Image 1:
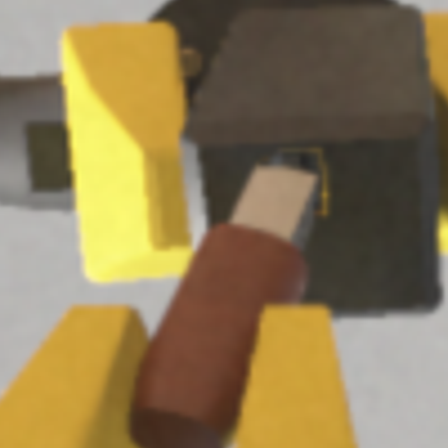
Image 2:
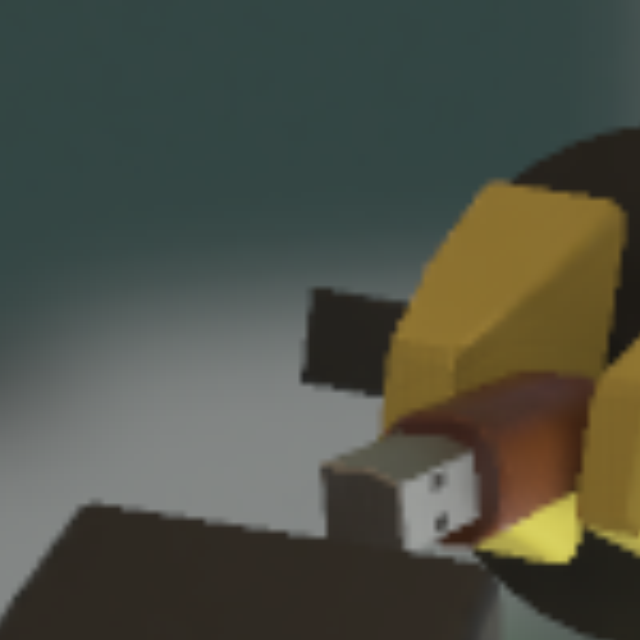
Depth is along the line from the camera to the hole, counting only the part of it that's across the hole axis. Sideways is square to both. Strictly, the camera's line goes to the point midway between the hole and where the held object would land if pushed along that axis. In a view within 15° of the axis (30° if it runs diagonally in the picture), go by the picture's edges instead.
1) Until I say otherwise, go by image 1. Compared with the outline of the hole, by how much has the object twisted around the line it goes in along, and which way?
Clockwise, 11°.
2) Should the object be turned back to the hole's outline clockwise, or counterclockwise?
counterclockwise
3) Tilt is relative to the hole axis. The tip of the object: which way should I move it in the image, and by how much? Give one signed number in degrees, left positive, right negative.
9°
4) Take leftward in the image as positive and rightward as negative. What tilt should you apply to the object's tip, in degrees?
9°
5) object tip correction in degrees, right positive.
-9
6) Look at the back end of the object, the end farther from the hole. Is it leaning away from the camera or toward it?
Away
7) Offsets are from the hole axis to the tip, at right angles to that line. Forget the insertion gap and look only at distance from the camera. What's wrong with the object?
Too close to the camera.
